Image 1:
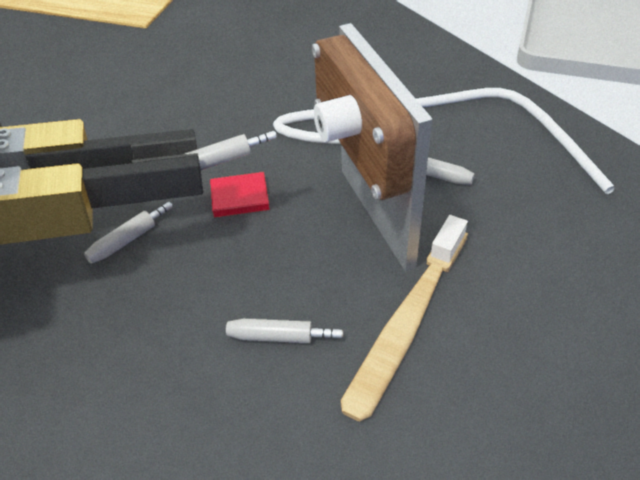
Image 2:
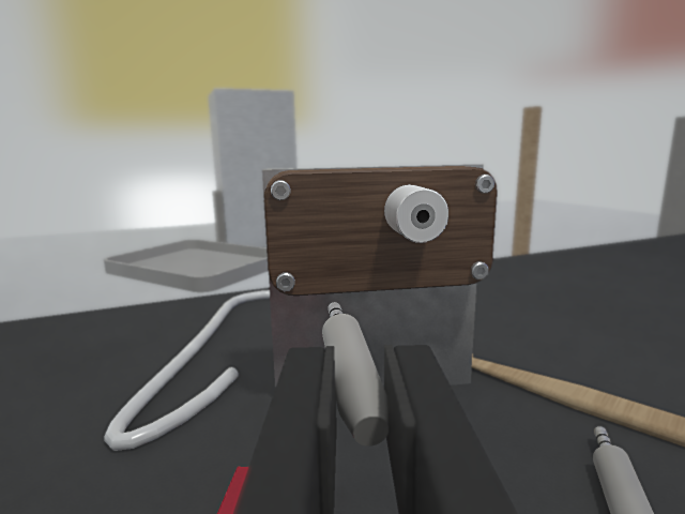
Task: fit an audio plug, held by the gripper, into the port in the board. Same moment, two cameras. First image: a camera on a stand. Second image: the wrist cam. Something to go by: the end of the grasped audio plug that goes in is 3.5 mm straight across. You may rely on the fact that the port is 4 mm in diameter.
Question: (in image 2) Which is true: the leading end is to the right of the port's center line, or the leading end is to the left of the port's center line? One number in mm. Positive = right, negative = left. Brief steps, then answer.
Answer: Leading end at [334, 307], port at [423, 216]
Gap along the axis ≈ 11.9 mm
Pushed straight in, it lands at [329, 293]
Its miss has a component of 92.5 px left
Scale that way ≈ 3.3 px/mm
Offset = 92.5 / 3.3 = 28.0 mm
So: -28.0

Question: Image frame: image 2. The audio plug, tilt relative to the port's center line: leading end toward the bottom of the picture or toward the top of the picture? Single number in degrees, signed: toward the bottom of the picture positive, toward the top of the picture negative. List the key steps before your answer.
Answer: Leading end at [334, 307]
50 mm back along its center line: [370, 430]
If it were straight, that would be at [371, 410]
The difference has a component of 20.1 px toward the bottom of the picture
At about 5.32 px/mm, that's 20.1 / 5.32 = 3.8 mm
Its tail end leans asin(3.8 / 50) = 4° that way, so its leading end points toward the top of the picture
So: -4

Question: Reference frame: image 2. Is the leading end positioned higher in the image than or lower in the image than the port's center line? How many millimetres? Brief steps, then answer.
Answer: Leading end at [334, 307], port at [423, 216]
Gap along the axis ≈ 11.9 mm
Pushed straight in, it lands at [329, 293]
Its miss has a component of 74.4 px toward the bottom of the picture
Scale that way ≈ 3.28 px/mm
Offset = 74.4 / 3.28 = 22.7 mm
So: 22.7 mm lower

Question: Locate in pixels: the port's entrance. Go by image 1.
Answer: [320, 123]

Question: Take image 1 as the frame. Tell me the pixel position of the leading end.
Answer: [275, 134]

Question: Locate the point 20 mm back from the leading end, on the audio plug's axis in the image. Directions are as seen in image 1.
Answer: [234, 148]

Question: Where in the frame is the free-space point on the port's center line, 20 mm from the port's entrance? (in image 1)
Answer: [274, 136]

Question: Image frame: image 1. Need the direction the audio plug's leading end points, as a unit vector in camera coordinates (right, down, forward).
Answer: [0.93, -0.34, 0.16]

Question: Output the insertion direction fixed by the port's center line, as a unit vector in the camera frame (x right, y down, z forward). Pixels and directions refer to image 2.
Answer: [-0.14, -0.24, 0.96]

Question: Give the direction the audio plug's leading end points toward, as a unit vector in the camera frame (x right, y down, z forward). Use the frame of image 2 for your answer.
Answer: [-0.14, -0.32, 0.94]

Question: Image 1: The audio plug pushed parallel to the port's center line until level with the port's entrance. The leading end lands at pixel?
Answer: [300, 128]

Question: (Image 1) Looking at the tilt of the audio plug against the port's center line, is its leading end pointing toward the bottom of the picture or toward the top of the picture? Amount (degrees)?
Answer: 3° up

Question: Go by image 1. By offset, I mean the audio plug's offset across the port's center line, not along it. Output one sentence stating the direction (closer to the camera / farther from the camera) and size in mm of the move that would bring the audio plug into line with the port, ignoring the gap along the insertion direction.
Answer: Move it 36.0 mm closer to the camera.

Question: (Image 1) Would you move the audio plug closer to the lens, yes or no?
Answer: Yes
